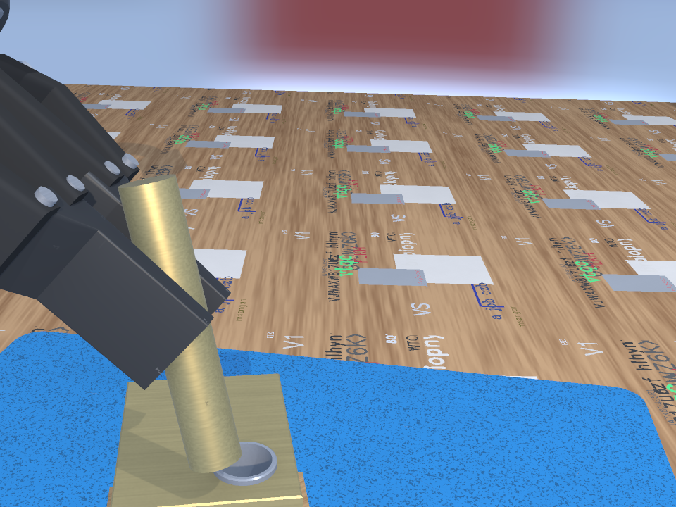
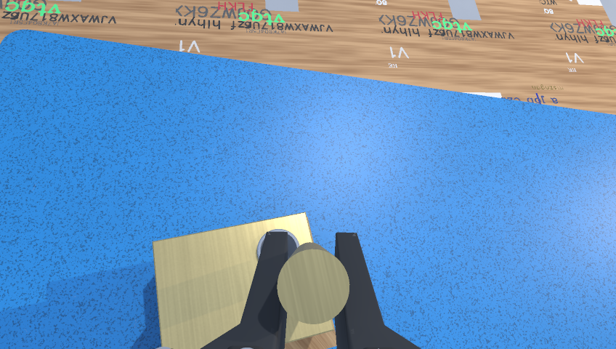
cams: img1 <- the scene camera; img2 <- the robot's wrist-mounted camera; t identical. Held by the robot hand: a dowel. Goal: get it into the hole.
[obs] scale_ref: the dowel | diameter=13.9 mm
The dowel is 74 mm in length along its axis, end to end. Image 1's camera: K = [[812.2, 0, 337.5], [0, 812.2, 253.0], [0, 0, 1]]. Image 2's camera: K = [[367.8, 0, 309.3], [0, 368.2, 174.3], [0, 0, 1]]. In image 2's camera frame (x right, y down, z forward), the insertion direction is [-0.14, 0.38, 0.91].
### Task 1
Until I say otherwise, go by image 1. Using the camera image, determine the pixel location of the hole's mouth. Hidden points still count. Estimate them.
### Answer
[244, 459]

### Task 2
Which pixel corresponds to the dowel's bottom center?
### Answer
[215, 459]

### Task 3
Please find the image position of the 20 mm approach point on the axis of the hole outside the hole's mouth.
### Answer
[243, 397]

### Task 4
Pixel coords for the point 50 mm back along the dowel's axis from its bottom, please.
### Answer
[170, 275]

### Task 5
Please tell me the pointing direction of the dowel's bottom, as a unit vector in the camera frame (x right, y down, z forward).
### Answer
[0.19, 0.96, 0.23]

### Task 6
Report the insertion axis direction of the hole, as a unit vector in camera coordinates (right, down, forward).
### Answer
[-0.03, 0.93, 0.37]

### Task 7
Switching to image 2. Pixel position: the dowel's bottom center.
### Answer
[310, 260]

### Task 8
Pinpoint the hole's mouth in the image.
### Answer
[278, 249]

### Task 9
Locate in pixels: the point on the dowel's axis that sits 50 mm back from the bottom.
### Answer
[311, 273]

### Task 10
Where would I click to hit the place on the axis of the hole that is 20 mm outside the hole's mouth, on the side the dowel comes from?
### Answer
[282, 239]

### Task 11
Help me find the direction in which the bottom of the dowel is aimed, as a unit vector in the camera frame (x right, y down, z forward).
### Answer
[-0.01, 0.16, 0.99]

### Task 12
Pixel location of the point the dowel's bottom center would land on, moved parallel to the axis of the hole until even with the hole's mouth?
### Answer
[307, 263]

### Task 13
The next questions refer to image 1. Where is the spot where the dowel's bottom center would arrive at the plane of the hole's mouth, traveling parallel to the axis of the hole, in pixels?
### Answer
[216, 485]

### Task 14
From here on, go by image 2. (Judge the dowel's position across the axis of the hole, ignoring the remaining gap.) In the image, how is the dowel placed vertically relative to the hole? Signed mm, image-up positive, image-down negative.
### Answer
-5.4 mm

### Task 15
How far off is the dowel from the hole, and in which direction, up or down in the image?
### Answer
5.4 mm down

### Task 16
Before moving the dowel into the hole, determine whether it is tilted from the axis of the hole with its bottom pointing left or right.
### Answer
Right

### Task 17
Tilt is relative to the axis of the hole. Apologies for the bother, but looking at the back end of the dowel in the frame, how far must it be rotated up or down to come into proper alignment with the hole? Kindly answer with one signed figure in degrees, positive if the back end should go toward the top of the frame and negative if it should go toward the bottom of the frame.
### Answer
+13.2°

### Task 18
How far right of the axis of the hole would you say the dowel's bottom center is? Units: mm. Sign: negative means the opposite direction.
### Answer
11.8

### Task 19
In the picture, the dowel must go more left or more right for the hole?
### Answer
More left

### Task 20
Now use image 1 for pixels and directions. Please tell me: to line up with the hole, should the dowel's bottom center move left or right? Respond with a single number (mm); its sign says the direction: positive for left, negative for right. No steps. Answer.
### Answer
-7.7

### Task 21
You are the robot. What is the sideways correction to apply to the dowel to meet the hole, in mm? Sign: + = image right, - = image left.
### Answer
+7.7 mm

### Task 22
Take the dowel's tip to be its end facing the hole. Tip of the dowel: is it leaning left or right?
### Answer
Right.

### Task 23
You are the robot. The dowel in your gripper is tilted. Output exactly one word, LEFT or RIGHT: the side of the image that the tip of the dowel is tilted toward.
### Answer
RIGHT

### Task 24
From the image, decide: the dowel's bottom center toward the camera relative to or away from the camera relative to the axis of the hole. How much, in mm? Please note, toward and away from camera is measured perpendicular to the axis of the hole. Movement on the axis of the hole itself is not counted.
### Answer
Toward, 10.5 mm

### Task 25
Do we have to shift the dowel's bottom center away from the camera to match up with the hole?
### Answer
Yes
